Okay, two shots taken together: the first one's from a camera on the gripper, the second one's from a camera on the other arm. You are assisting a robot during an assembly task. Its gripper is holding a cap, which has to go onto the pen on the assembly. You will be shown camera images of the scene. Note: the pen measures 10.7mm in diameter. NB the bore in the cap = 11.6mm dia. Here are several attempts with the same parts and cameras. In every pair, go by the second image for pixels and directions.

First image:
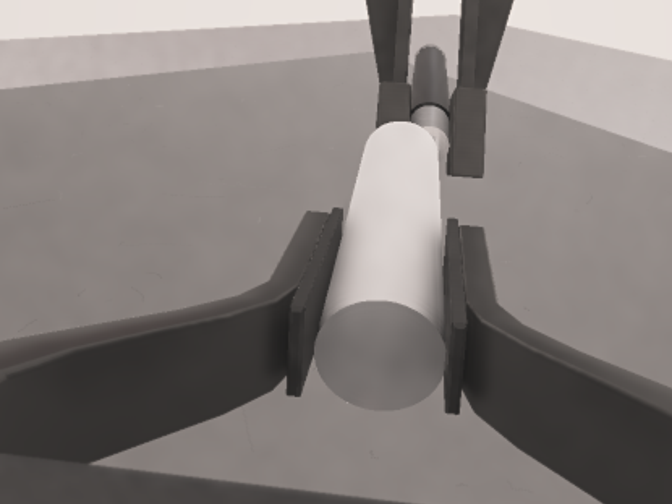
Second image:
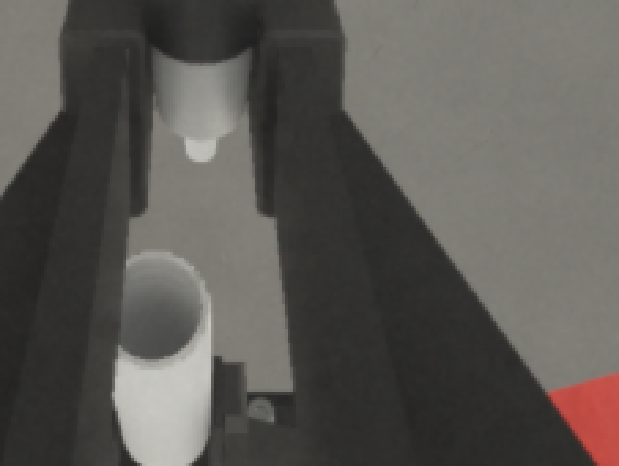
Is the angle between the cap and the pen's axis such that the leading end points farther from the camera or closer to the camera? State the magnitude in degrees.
Closer, 3.6°
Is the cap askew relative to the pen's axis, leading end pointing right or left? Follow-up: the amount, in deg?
Left, 0.9°
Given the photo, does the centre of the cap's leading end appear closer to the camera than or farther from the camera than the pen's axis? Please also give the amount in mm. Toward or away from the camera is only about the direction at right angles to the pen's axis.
Closer, 8.9 mm

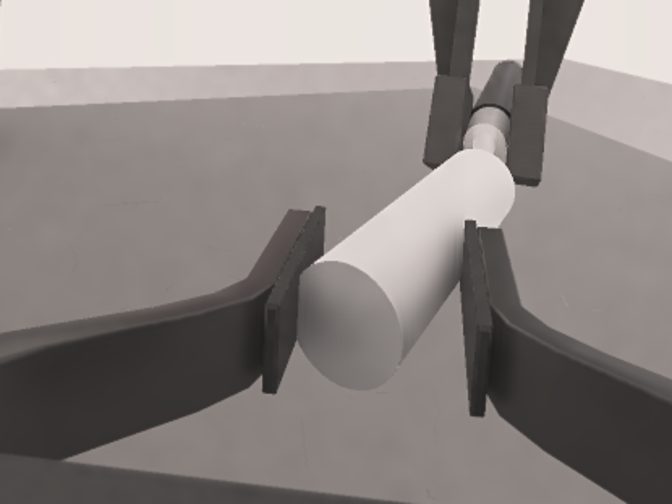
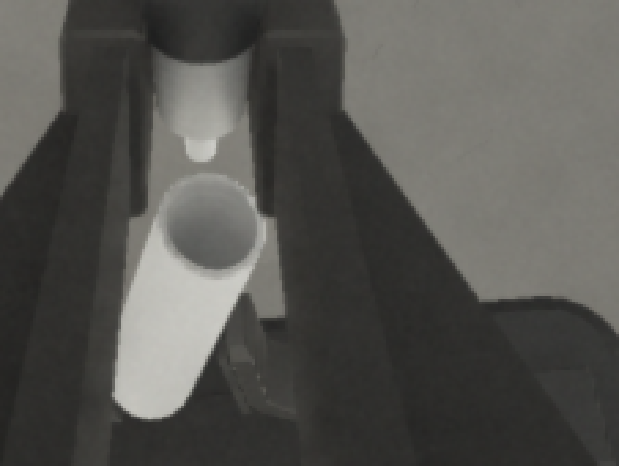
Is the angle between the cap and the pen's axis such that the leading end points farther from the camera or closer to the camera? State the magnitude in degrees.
Farther, 0.7°
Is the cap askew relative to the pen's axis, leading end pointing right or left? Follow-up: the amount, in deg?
Right, 11.2°
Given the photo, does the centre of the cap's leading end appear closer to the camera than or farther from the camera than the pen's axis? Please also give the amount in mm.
Closer, 0.2 mm

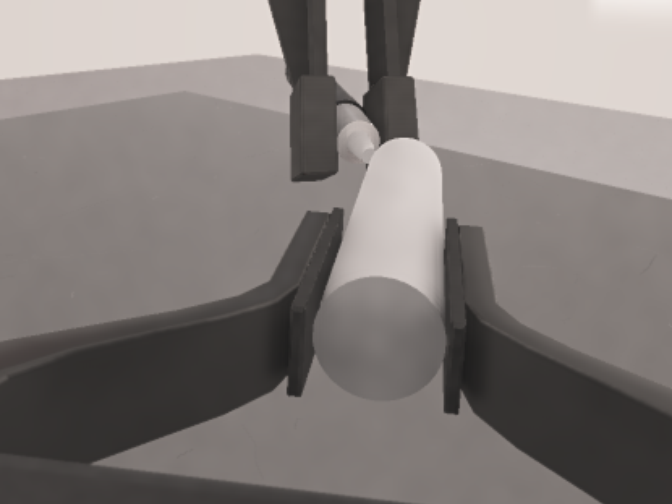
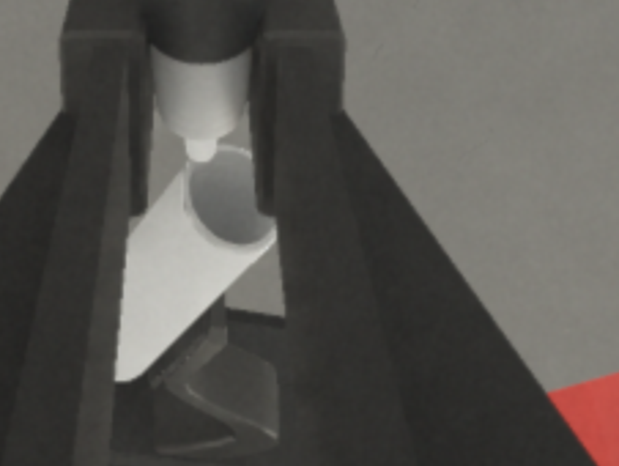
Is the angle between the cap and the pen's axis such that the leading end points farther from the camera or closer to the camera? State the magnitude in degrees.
Closer, 1.2°
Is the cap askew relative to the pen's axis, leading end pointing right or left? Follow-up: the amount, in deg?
Right, 21.3°

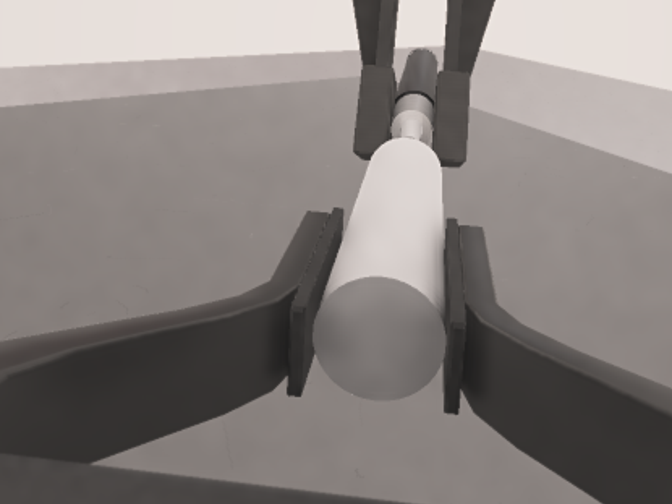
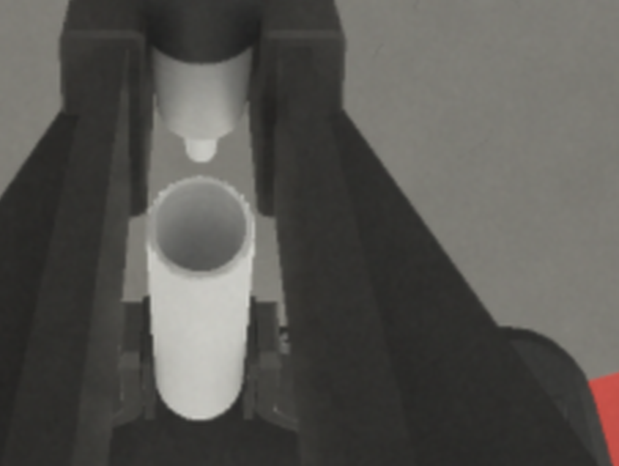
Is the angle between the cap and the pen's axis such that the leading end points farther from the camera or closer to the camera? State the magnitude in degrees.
0.0°
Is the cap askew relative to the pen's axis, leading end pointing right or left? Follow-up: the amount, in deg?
0.0°
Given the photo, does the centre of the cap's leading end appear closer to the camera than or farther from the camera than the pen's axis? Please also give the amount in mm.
0.0 mm

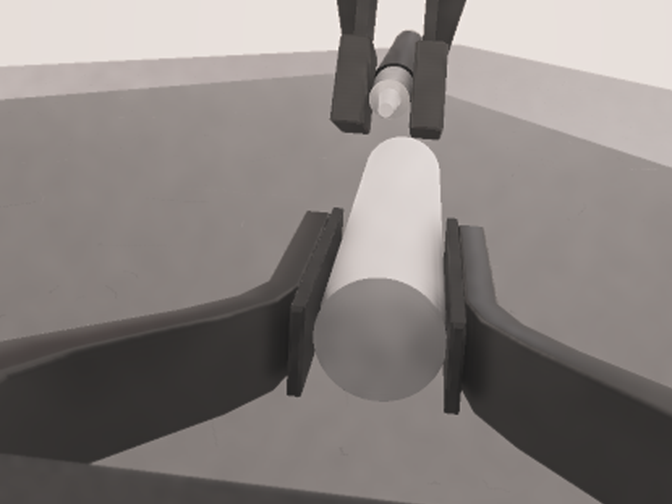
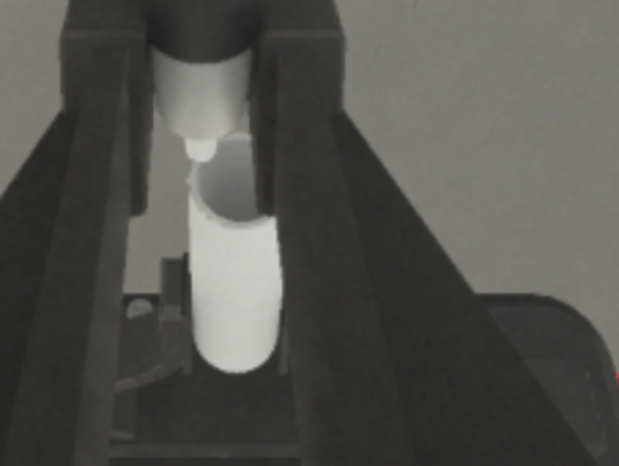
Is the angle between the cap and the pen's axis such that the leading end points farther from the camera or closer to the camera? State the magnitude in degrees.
Closer, 0.3°
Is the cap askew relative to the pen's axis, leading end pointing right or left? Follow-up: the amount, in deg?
Left, 0.6°
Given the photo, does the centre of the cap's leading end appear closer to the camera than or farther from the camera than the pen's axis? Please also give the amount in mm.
Farther, 6.8 mm

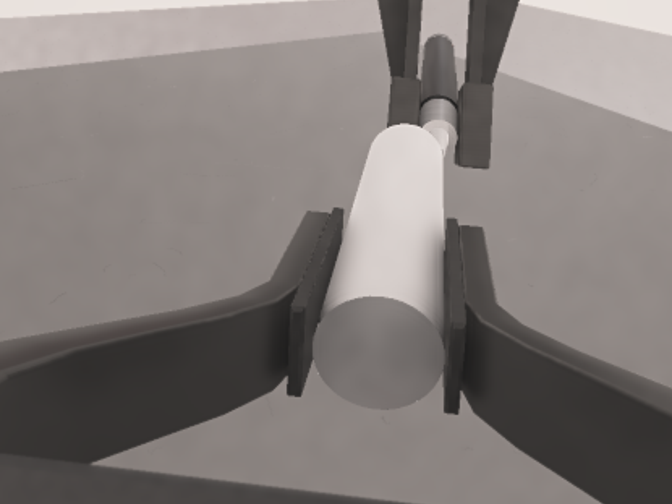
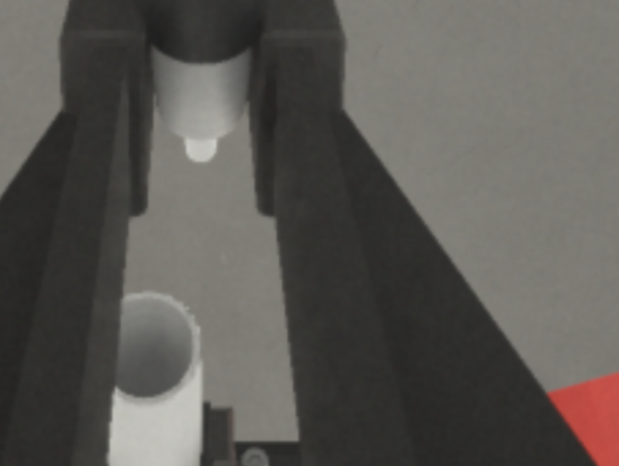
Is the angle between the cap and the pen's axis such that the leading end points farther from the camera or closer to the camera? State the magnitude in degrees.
0.0°
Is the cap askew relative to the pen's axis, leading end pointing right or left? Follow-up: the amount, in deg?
0.0°
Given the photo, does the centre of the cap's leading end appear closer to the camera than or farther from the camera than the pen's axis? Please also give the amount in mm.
Closer, 10.5 mm
